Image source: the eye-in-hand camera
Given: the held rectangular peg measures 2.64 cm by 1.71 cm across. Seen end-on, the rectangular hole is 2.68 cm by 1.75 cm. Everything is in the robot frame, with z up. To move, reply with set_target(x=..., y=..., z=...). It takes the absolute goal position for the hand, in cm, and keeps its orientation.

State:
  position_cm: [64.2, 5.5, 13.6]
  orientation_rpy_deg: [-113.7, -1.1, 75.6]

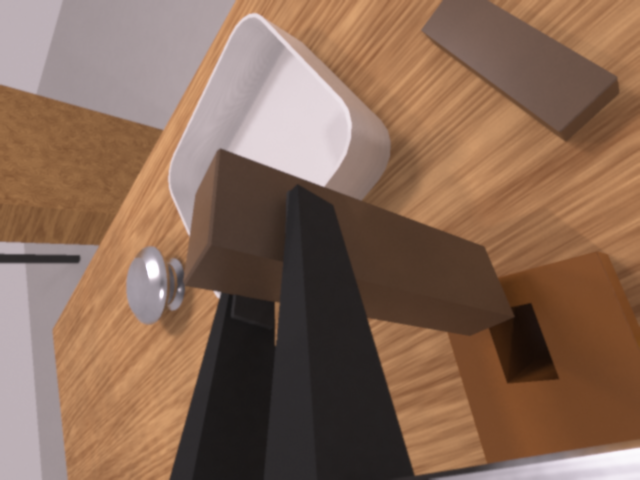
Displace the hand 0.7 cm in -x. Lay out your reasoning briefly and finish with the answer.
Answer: Now at [64.2, 5.5, 13.6]
Move by [-0.7, 0.0, 0.0]
x: 64.2 - 0.7 = 63.5
y: 5.5 + 0.0 = 5.5
z: 13.6 + 0.0 = 13.6
Answer: set_target(x=63.5, y=5.5, z=13.6)
